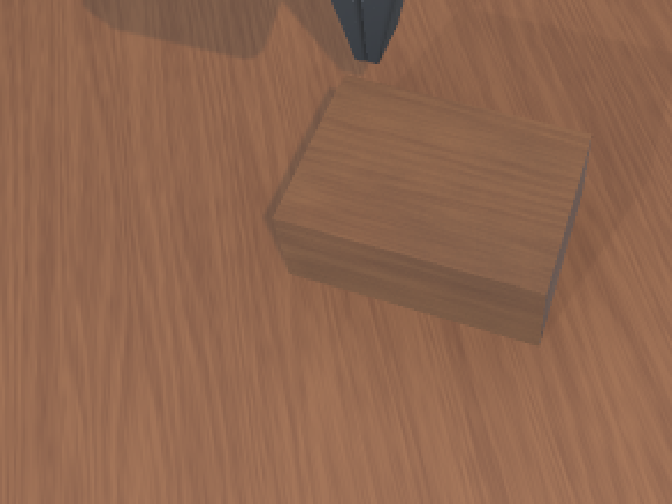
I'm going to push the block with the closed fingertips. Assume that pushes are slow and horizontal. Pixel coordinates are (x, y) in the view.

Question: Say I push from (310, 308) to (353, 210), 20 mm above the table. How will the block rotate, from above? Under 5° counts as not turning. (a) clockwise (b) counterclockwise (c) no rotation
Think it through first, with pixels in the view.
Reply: In the view, it goes mostly up.
The center of mass is at (438, 205). Projected to the push's height, it's at (437, 193).
The push's line passes left of the center of mass.
Pushing up, left of the center of mass, turns it clockwise.
Answer: a
